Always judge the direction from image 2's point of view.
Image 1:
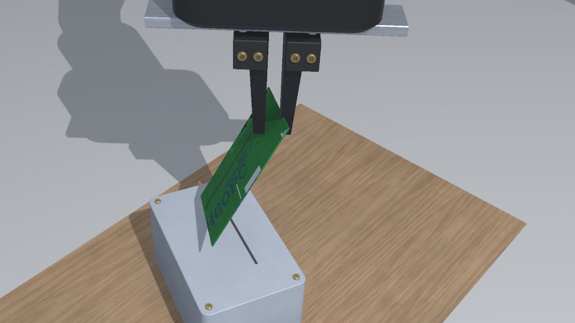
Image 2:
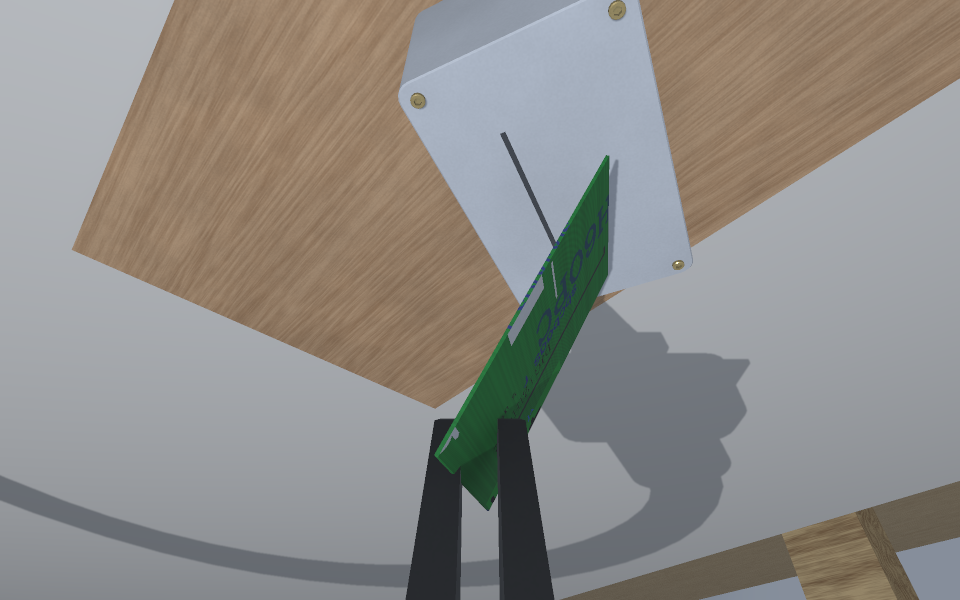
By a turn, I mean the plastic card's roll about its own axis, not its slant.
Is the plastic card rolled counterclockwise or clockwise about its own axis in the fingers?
counterclockwise
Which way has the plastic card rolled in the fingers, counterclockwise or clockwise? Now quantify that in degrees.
counterclockwise, 13°
